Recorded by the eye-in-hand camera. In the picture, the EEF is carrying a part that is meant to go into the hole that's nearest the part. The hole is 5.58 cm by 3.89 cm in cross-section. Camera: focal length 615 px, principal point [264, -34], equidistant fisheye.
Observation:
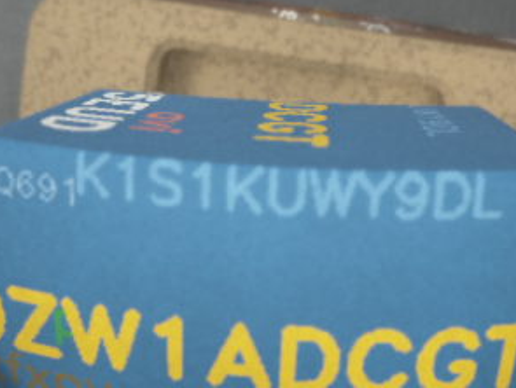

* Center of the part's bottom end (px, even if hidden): [280, 237]
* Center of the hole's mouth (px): [288, 168]
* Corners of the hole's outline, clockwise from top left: [159, 45], [450, 89], [411, 276], [136, 231]
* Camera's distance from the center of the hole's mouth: 11.9 cm
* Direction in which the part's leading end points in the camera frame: [0.10, 0.05, 0.99]
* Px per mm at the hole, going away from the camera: 5.0
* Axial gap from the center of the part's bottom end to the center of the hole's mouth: 36.8 mm
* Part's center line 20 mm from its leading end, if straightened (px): [265, 308]
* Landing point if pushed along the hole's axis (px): [294, 166]
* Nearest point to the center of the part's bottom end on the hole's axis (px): [271, 240]

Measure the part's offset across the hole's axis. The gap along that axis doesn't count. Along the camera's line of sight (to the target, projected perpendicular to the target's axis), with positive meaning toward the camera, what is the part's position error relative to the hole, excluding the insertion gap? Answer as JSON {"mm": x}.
{"mm": 0.6}

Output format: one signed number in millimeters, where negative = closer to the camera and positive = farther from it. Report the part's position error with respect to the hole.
-0.6

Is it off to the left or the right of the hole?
right

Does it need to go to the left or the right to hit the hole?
left

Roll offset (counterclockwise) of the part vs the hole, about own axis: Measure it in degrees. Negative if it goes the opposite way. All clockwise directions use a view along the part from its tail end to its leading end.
6.4

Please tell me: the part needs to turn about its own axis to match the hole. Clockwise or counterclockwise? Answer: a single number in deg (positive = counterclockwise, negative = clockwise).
-6.4
